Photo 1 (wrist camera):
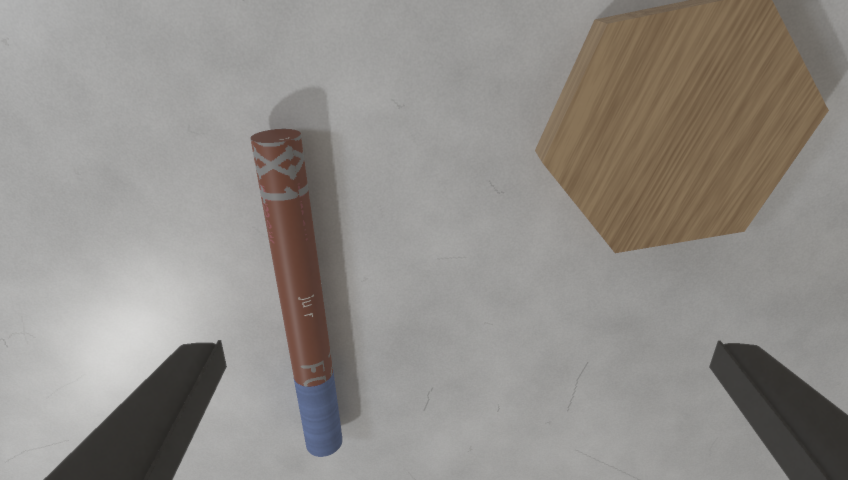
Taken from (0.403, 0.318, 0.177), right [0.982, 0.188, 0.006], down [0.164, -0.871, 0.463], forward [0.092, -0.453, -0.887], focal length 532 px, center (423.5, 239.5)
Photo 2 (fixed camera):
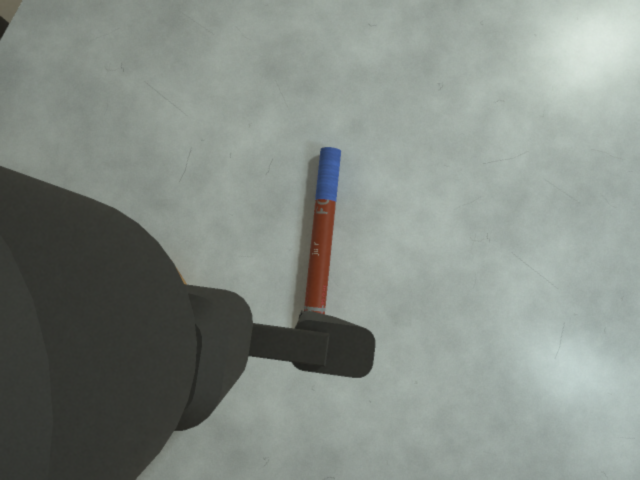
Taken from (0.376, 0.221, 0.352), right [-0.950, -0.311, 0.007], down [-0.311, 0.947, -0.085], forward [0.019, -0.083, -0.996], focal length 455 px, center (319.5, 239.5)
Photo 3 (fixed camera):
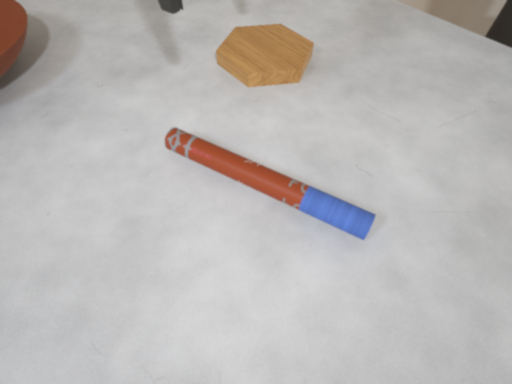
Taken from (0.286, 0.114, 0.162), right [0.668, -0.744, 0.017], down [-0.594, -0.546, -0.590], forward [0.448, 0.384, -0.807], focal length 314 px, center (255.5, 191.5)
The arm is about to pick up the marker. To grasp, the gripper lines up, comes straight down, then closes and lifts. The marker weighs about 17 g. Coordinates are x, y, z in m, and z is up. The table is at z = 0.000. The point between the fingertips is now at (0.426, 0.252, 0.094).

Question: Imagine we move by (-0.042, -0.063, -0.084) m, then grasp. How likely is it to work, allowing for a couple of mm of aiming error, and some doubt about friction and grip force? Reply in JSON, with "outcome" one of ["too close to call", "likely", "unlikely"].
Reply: {"outcome": "too close to call"}
